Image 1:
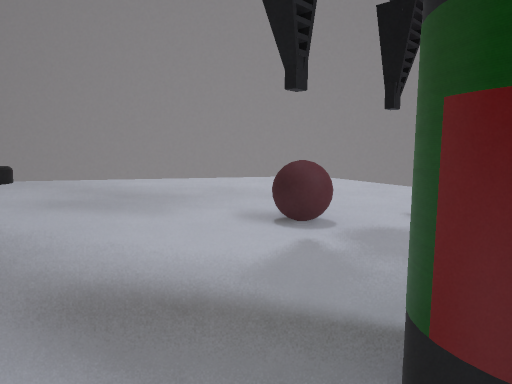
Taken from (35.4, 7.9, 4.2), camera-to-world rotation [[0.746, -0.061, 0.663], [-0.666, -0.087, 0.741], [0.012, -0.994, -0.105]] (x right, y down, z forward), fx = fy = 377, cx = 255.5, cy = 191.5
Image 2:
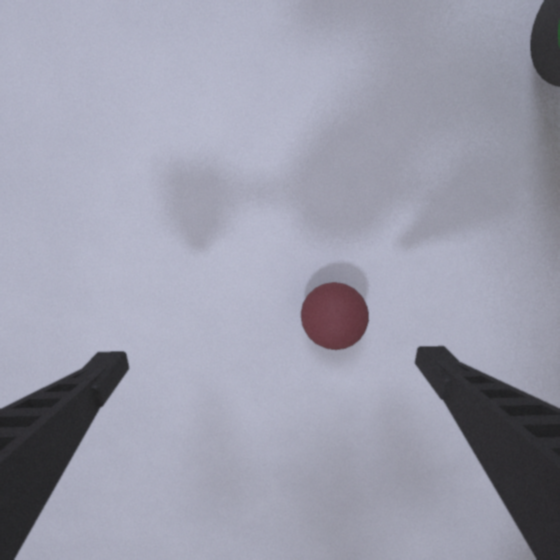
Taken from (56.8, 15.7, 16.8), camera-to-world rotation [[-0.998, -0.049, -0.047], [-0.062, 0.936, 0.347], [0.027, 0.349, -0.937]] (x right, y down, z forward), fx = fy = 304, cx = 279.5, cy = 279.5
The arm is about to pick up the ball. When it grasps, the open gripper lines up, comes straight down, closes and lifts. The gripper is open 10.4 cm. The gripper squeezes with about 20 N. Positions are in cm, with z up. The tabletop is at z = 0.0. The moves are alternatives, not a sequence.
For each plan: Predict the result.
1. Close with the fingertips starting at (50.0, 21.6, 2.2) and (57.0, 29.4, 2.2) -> A finger catches its edge, and pushes it aside.
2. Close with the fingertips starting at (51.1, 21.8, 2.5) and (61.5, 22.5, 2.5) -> A finger catches its edge, and pushes it aside.
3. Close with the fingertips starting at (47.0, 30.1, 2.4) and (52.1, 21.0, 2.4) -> A finger catches its edge, and pushes it aside.
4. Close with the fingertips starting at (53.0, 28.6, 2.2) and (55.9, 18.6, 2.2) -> It slips out as the fingers close.
